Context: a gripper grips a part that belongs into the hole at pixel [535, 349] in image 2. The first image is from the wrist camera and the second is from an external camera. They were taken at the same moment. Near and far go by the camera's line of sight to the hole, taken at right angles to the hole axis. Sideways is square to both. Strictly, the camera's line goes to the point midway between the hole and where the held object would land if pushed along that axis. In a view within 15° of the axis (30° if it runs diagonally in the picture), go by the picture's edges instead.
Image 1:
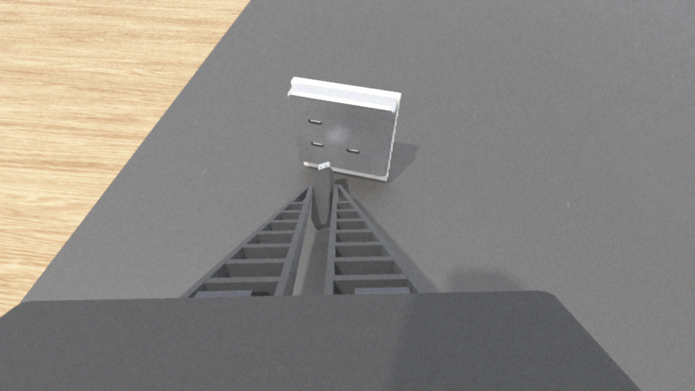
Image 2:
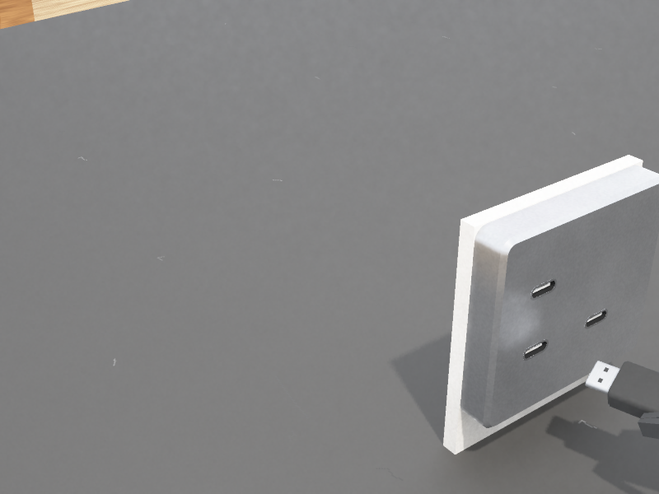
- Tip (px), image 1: [324, 164]
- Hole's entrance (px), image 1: [317, 144]
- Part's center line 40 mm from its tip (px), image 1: [322, 213]
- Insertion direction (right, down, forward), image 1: [0.25, -0.76, 0.60]
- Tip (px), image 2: [591, 373]
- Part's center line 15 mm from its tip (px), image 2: [646, 394]
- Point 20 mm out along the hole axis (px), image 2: [595, 386]
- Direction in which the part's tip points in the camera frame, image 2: [-0.79, -0.29, 0.54]
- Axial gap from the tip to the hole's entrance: 12.5 mm
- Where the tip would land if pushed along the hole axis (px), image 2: [555, 351]
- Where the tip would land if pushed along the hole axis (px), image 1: [329, 151]
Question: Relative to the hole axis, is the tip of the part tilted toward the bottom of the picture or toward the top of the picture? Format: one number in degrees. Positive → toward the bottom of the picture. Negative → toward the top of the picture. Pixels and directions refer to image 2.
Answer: 11
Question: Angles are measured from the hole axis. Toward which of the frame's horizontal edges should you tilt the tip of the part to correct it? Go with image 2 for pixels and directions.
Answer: Toward the top edge
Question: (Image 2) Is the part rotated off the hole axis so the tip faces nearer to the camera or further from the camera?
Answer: Nearer
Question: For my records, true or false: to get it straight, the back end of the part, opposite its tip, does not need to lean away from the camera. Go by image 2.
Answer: True
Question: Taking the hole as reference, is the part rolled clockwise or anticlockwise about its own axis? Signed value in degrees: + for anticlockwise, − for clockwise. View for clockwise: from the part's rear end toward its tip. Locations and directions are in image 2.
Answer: 24
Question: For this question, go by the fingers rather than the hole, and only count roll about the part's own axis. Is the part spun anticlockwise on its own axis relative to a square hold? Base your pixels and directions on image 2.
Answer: Yes
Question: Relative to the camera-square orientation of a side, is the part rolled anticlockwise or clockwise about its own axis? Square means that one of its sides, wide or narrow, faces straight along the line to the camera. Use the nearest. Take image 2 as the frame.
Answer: Clockwise
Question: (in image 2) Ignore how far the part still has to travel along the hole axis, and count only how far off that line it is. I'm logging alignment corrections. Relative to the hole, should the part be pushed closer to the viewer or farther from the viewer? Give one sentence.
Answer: It should be pushed closer to the viewer.
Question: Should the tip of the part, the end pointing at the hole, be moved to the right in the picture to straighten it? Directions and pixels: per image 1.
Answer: Yes
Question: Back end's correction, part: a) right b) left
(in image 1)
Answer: b
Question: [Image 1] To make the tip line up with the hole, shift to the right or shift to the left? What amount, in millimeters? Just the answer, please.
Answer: Left, 9.6 mm
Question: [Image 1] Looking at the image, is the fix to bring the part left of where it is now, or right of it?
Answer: The fix is to bring it left.
